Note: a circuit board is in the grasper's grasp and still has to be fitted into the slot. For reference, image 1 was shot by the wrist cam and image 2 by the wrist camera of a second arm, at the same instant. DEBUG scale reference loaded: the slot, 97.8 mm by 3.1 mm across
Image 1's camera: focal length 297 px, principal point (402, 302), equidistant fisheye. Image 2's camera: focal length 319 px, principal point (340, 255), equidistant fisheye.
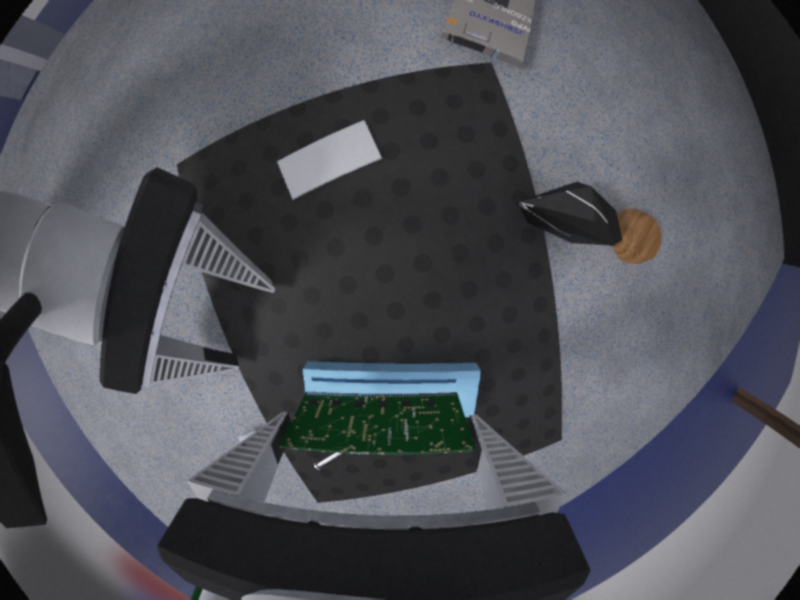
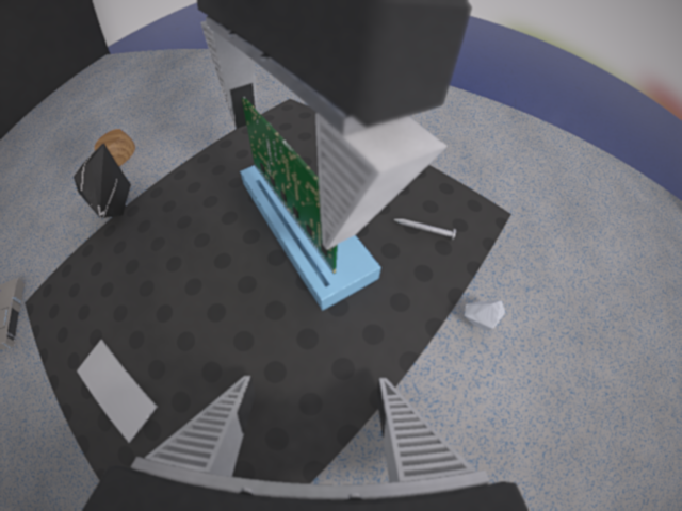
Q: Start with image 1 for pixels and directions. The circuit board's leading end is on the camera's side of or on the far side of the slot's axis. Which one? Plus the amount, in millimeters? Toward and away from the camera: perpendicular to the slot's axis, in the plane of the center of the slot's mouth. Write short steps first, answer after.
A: Image 1: leading end at (380, 394), slot at (383, 381)
Image 2: leading end at (289, 212), slot at (287, 225)
Let g be the gap along the axis, d the offset away from image 1's camera, and s the offset to the right in image 1
s ≈ -1.6 mm
In image 1 it looks 8.2 mm out along the axis: 0.48 g + 0.88 d + 0.01 s = 8.2
In image 2 it looks 2.7 mm across the axis (right is positive): 0.96 d - 0.27 s = 2.7
Solving: g = 12.8 mm, d = 2.4 mm
Final answer: Far side, 2.4 mm

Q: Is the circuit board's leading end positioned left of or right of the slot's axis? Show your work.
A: Leading end at (380, 394), slot at (383, 381)
Gap along the axis ≈ 12.7 mm
Pushed straight in, it lands at (381, 384)
Its miss has a component of 2.4 px left
Scale that way ≈ 1.51 px/mm
Offset = 2.4 / 1.51 = 1.6 mm
Final answer: Left

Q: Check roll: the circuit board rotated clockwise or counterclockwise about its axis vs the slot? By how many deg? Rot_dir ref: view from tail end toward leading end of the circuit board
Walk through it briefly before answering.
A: Across its leading end, its midline runs from (310, 392) to (453, 393)
Matched to the slot, that would run from (310, 390) to (453, 394)
So it's rolled about 2° counterclockwise
Final answer: Counterclockwise, 2 degrees

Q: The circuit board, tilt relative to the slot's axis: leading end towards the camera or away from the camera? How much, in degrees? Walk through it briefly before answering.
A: If it were straight, the circuit board would be seen about 31° from end-on
It's seen about 33° from end-on
Its tail end leans 33 - 31 = 2° away from the camera, so its leading end points towards the camera
Final answer: Towards, 2 degrees

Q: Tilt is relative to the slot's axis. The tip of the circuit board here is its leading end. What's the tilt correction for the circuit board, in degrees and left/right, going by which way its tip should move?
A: 2° left

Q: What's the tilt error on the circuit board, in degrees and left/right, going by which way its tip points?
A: 2° right
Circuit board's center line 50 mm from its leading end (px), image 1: (375, 448)
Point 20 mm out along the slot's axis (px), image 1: (383, 397)
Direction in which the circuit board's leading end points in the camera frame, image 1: [-0.01, -0.25, 0.97]
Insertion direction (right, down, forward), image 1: [-0.04, -0.23, 0.97]
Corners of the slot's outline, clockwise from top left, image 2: (255, 181), (259, 180), (329, 283), (324, 286)
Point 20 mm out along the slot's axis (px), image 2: (282, 203)
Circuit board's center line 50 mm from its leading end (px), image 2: (280, 143)
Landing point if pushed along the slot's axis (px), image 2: (291, 225)
